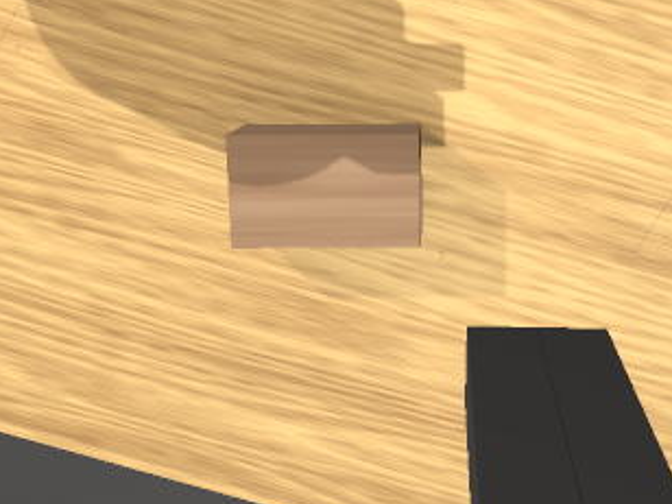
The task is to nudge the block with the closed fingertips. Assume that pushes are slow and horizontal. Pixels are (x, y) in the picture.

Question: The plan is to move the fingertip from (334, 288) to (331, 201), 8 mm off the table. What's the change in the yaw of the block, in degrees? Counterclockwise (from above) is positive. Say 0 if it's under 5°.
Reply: 0
